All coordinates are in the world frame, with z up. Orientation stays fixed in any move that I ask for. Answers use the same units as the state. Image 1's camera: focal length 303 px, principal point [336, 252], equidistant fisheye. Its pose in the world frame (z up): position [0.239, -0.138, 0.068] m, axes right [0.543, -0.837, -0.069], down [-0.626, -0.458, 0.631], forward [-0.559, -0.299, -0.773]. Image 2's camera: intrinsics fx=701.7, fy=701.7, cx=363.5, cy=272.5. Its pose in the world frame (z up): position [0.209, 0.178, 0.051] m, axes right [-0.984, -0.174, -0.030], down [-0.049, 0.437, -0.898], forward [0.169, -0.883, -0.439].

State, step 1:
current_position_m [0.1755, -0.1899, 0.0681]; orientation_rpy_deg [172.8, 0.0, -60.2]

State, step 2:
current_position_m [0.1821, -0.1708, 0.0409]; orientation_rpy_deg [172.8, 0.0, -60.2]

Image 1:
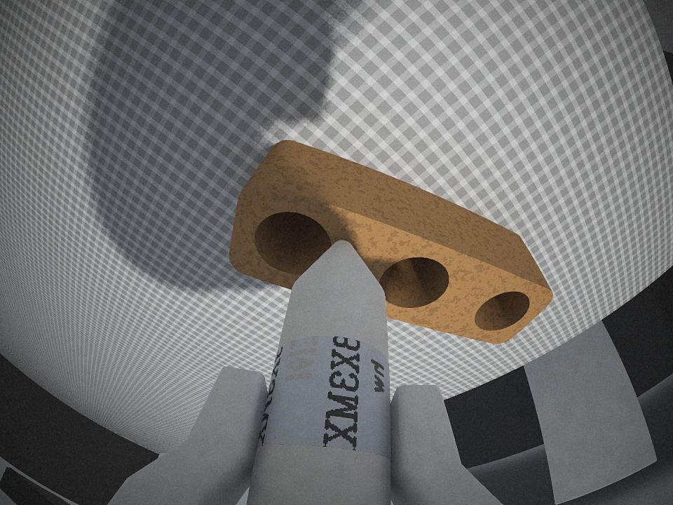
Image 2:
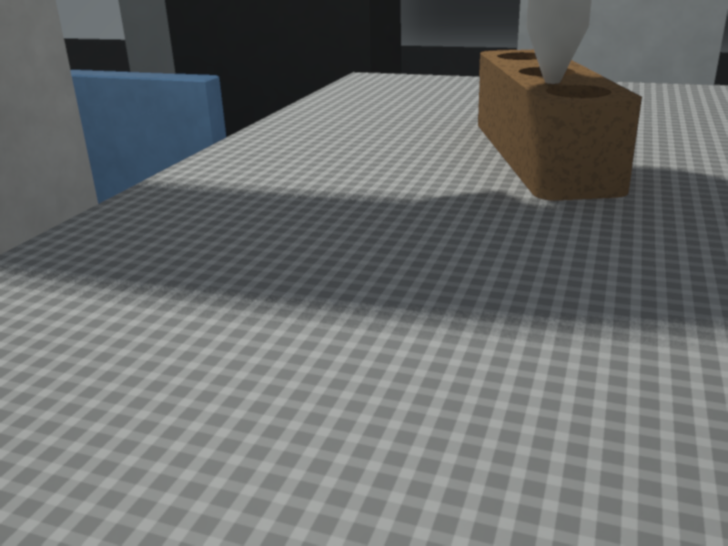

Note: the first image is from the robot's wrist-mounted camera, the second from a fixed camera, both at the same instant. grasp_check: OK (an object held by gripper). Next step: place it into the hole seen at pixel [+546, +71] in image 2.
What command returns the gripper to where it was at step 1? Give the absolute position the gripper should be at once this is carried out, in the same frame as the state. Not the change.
[0.1755, -0.1899, 0.0681]

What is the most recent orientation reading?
[172.8, 0.0, -60.2]
